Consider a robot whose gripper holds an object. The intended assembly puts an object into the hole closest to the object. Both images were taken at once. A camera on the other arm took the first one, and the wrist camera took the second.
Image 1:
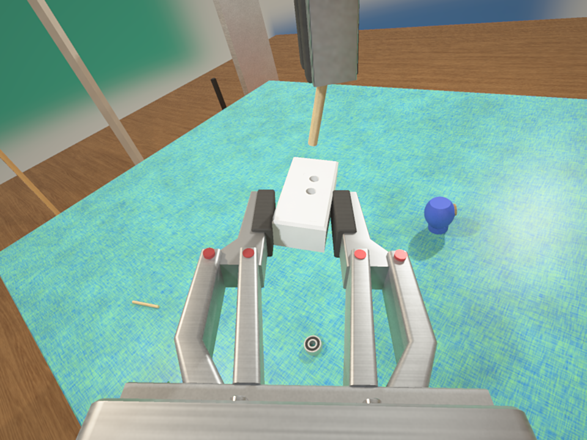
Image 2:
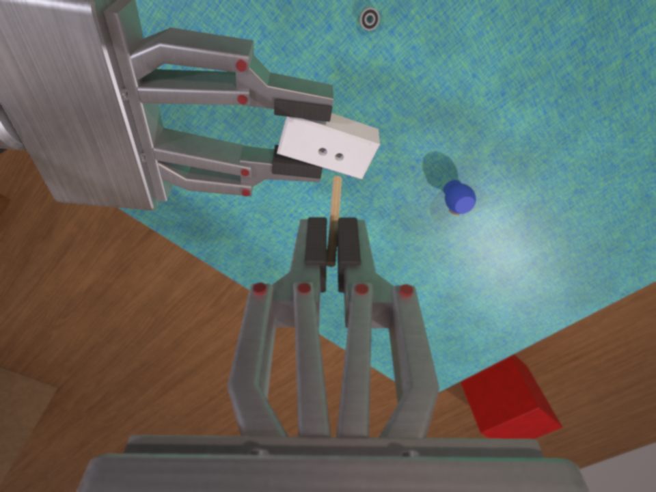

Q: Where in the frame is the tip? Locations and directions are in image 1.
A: (312, 143)

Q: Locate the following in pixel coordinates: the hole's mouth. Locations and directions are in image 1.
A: (314, 178)

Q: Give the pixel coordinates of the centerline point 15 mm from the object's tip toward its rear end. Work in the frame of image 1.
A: (317, 112)

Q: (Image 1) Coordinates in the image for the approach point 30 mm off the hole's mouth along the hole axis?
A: (316, 123)

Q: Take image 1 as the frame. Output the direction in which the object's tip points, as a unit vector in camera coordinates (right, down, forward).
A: [-0.09, 0.67, 0.73]

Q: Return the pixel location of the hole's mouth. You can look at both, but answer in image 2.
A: (339, 157)

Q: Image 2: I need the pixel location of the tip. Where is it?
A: (337, 178)

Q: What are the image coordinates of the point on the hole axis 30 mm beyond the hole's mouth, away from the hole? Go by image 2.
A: (338, 193)

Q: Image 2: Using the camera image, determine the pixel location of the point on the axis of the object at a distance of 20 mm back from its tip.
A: (335, 209)

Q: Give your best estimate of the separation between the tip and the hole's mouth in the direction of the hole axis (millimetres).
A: 21

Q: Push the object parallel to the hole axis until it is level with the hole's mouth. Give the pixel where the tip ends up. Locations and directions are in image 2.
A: (338, 154)

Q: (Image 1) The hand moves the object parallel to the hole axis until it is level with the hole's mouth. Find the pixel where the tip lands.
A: (311, 179)

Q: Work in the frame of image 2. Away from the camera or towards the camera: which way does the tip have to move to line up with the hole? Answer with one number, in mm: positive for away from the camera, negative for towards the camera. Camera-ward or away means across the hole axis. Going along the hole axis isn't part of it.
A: 1

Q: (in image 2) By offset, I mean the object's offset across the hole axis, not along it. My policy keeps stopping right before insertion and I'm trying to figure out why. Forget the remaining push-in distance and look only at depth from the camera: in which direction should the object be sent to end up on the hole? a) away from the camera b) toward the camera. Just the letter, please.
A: a

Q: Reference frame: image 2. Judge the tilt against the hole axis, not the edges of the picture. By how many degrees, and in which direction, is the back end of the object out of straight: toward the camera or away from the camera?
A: 6°, away from the camera

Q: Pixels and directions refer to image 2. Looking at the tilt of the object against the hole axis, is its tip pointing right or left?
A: right

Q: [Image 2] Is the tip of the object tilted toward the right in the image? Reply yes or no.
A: yes

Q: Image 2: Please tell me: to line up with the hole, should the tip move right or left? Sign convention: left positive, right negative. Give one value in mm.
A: -1

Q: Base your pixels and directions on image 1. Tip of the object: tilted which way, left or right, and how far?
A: 6° to the left

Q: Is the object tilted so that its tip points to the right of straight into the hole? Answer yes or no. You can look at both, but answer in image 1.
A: no
